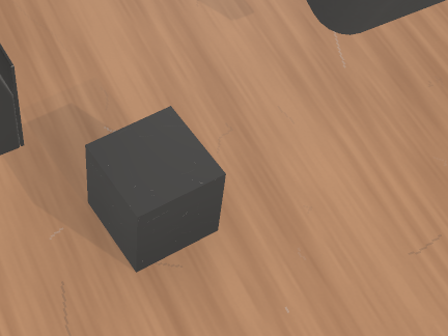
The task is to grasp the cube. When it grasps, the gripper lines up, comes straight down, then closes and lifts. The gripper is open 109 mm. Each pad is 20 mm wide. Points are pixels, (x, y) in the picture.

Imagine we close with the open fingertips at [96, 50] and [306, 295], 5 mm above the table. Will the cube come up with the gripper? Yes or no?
Yes
